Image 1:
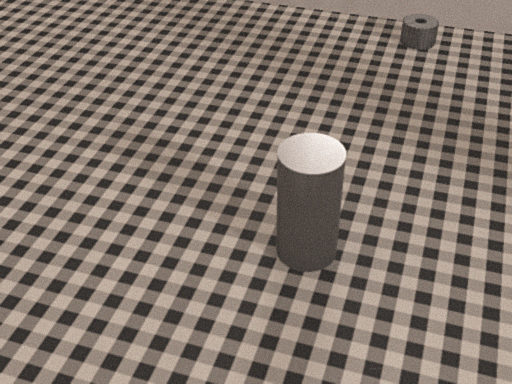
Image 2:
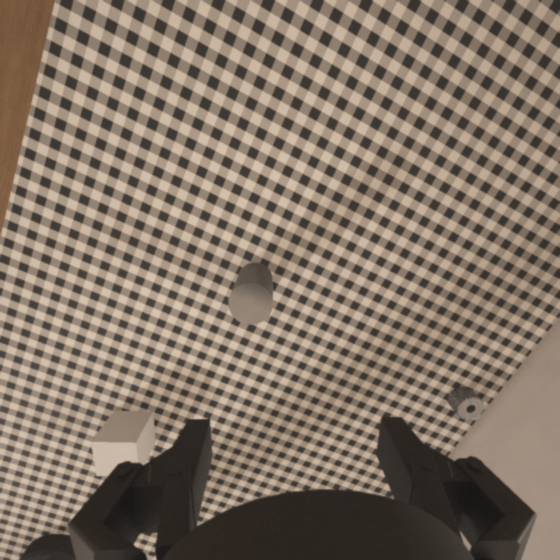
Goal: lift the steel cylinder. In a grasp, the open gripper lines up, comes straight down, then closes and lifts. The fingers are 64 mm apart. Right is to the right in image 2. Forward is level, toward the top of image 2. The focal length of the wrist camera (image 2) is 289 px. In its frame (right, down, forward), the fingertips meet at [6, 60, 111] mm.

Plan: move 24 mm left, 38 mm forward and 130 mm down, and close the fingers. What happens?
A finger catches its edge, and pushes it aside.

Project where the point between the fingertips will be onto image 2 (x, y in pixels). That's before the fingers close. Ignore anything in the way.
[252, 264]
